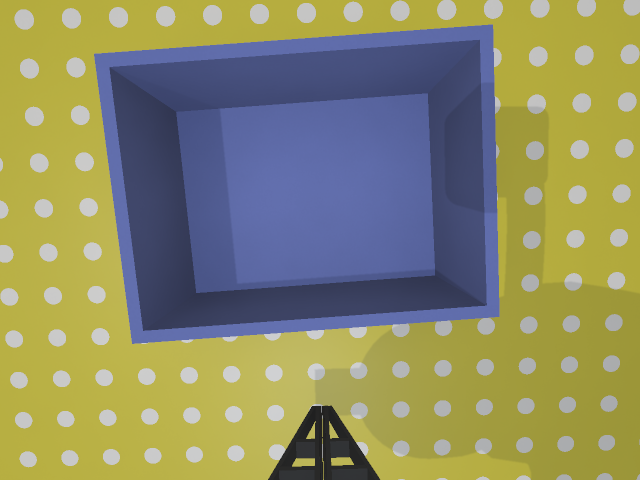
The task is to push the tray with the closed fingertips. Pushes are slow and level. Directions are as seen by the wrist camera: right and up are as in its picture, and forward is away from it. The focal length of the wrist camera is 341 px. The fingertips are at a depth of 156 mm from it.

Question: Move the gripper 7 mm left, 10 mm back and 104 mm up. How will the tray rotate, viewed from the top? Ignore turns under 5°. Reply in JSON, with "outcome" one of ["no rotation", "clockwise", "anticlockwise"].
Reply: {"outcome": "no rotation"}

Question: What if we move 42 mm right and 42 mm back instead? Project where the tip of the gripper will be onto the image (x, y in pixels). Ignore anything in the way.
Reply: (447, 475)

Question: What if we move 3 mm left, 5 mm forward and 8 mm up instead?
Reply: (315, 390)

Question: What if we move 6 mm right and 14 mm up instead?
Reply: (335, 381)
